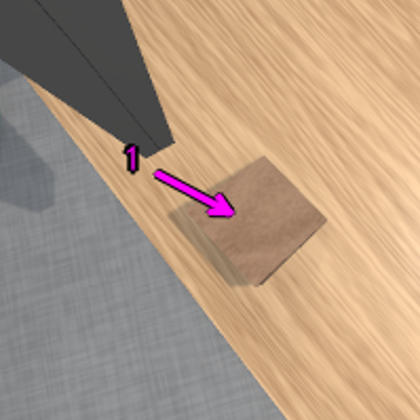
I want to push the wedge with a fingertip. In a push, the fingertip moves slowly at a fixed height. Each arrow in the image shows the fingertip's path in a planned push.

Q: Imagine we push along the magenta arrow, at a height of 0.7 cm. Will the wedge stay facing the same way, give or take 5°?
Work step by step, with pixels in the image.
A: The push goes from (158, 173) to (229, 212).
In the image, it goes mostly right.
The center of mass is at (252, 225).
The push's line passes through the center of mass.
Pushing right, through the center of mass, slides it with almost no turn.
Answer: Yes
